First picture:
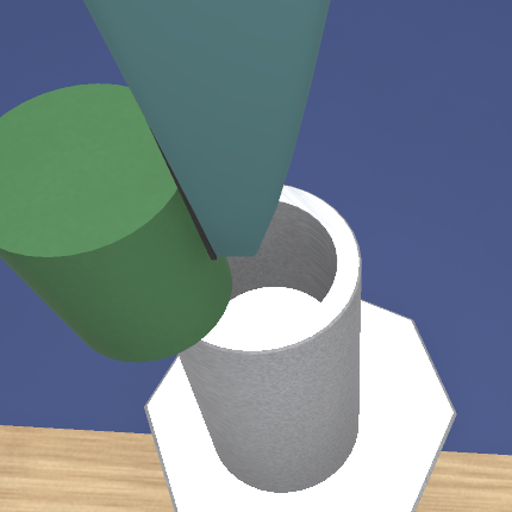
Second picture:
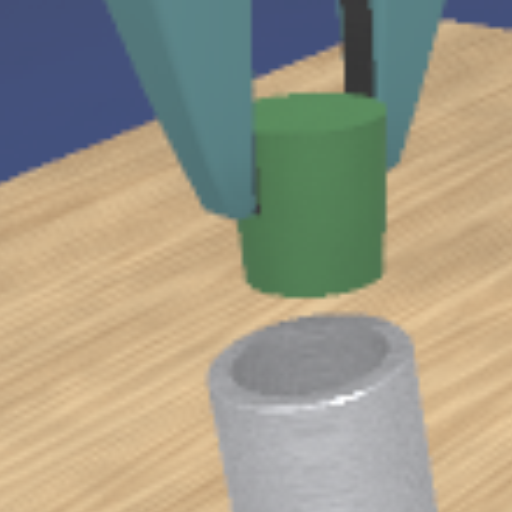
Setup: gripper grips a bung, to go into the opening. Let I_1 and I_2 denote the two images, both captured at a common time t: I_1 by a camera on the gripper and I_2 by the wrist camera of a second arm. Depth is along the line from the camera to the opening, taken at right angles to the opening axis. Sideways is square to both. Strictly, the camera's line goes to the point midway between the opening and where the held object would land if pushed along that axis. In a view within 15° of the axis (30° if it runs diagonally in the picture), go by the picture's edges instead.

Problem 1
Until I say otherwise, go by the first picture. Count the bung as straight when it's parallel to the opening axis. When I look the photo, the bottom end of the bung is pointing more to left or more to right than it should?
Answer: right
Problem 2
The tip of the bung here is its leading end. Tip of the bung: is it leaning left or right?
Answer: Right.
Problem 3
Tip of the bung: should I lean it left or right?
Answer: Left.
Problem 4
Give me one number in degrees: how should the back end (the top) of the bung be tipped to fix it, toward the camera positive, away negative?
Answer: +3°
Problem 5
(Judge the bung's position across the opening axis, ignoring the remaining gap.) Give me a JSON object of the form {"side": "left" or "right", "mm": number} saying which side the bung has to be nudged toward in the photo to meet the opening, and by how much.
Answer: {"side": "right", "mm": 15.8}
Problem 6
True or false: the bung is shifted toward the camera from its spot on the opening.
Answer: True
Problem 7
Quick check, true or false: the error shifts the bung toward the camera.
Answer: True
